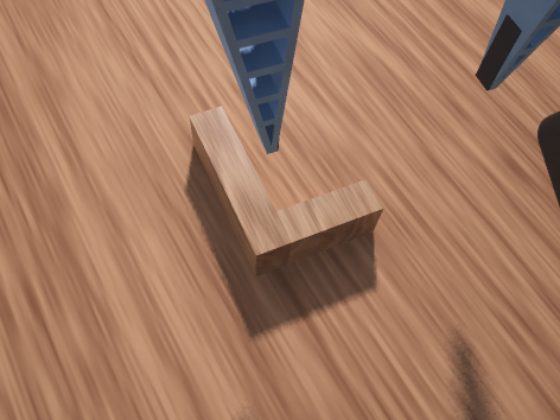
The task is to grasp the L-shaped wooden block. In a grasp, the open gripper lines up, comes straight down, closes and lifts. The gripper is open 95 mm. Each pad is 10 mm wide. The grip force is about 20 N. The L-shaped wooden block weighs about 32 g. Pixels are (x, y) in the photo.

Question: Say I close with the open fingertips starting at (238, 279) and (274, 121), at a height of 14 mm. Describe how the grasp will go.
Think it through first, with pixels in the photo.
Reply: Way in: clear.
The fingers overlap it by 8 mm from their tips.
Width at the pads: 41 mm
Once gripped, the pads press on it about 5° from head-on.
Weight: about 32 g
Center of mass: (268, 200), 14 mm horizontally from the middle of where it's gripped
The pads can hold that.
Answer: It's held firmly, and lifts cleanly.
